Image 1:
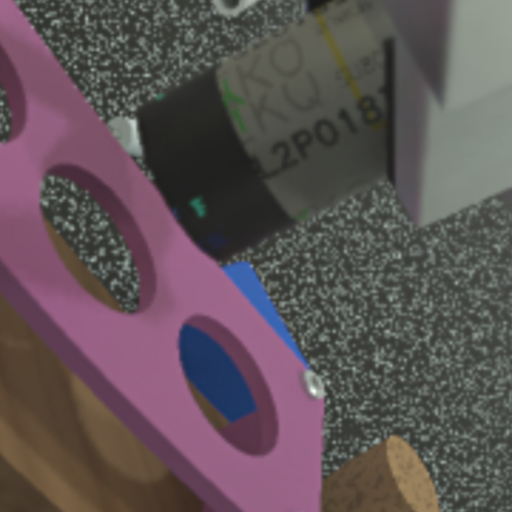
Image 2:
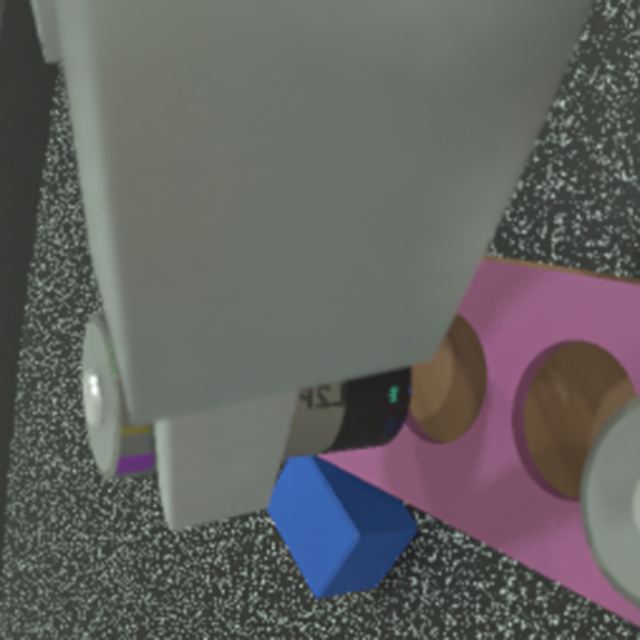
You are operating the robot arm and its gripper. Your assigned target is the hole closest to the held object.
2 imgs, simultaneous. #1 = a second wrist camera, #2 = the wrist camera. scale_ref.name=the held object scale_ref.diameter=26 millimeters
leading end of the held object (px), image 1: [182, 183]
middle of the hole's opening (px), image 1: [100, 237]
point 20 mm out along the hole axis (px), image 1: [199, 172]
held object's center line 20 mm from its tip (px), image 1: [301, 120]
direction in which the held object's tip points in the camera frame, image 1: [-0.89, 0.46, 0.01]
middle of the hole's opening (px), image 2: [436, 376]
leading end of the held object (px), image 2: [371, 375]
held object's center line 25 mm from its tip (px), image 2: [245, 385]
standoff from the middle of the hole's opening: 17 mm
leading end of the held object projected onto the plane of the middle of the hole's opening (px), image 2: [436, 376]
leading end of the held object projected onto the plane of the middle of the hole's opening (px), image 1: [100, 237]
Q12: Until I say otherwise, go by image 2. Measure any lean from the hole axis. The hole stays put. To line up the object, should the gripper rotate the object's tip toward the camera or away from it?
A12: Rotate the tip 7° away from the camera.
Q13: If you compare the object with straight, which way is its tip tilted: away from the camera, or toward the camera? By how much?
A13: Toward the camera, 7 degrees
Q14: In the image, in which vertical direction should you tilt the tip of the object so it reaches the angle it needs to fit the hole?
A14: Down
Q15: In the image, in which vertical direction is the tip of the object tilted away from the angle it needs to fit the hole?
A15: Up
